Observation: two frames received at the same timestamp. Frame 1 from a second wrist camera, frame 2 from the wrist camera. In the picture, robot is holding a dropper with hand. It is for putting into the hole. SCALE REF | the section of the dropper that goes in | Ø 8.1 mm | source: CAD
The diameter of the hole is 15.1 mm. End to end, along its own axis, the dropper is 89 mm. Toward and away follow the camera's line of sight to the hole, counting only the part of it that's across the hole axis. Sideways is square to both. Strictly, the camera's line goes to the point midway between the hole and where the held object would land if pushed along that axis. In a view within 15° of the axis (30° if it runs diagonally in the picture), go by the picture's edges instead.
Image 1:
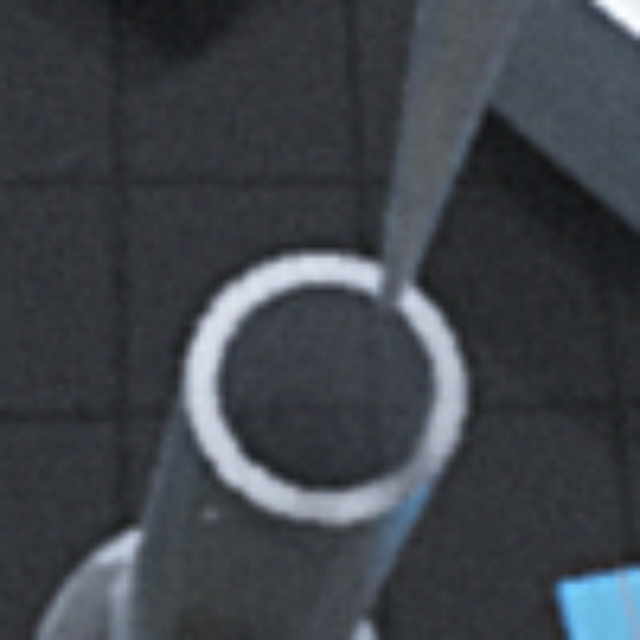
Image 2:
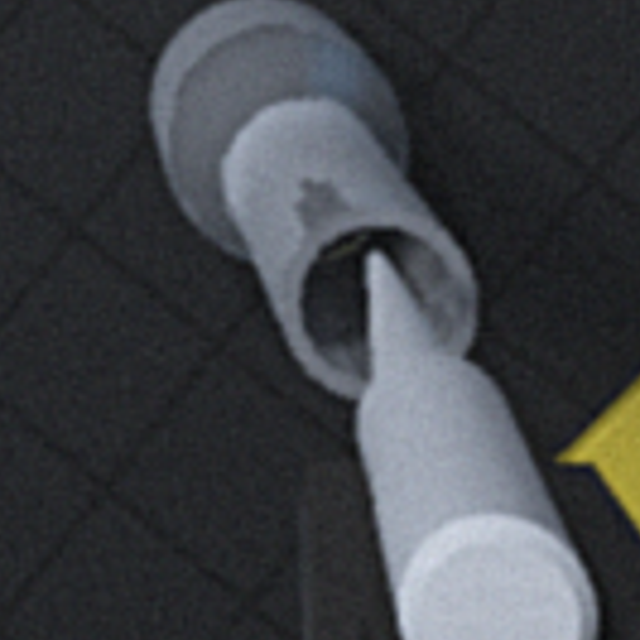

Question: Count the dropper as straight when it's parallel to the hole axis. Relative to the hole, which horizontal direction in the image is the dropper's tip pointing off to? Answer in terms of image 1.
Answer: Right
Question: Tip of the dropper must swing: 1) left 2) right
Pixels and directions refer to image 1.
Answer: 1
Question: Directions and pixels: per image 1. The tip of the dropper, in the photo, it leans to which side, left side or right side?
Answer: right
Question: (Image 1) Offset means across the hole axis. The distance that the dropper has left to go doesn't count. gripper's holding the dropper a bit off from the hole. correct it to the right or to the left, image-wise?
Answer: to the left
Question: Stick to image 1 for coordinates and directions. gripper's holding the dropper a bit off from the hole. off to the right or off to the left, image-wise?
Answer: to the right
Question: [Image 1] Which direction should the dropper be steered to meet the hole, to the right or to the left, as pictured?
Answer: It should be steered to the left.
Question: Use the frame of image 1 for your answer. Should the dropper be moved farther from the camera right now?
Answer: No
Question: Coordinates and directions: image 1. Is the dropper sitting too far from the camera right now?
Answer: Yes
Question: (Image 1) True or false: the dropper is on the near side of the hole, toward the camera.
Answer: False
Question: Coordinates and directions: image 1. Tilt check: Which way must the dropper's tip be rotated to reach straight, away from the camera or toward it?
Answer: The tip must be rotated 4.3° away from the camera.
